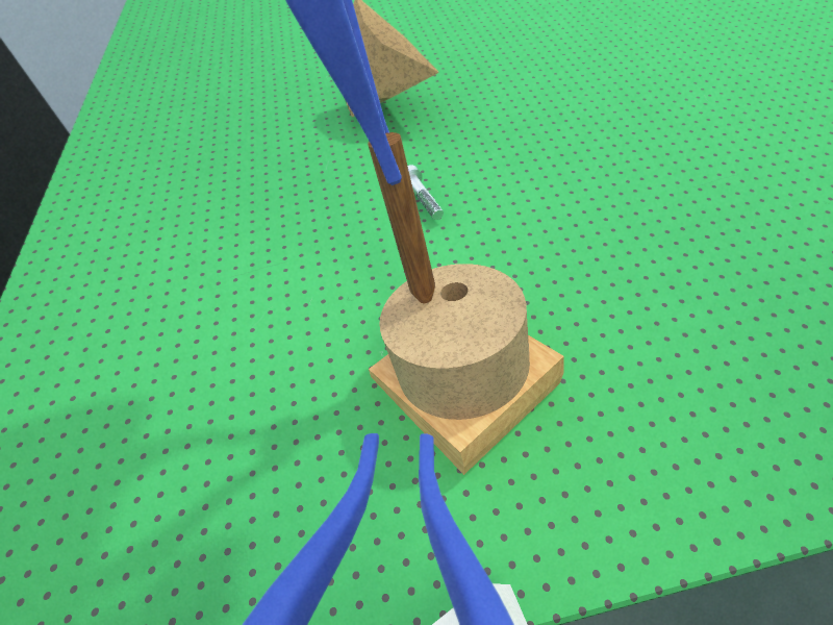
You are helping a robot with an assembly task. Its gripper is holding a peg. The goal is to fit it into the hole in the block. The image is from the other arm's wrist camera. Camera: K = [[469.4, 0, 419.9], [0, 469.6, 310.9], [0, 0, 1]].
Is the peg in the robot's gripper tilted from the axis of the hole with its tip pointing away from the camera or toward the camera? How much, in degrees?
0°
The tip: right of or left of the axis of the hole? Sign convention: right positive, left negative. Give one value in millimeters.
-16
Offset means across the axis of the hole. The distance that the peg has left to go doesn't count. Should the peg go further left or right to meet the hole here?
right
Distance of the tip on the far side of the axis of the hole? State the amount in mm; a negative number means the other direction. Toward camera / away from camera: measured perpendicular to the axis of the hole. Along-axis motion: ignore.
0
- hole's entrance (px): (454, 291)
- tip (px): (425, 298)
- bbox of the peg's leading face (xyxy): [418, 293, 432, 303]
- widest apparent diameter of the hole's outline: 28 px
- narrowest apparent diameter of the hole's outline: 18 px
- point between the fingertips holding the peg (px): (394, 172)
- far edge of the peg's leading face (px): (424, 294)
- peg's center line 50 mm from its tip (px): (404, 219)
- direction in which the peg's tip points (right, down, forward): [0.20, 0.71, 0.67]
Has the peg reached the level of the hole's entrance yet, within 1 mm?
yes
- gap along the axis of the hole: 0 mm
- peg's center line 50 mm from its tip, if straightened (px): (404, 219)
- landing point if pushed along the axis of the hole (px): (425, 298)
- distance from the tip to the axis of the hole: 16 mm
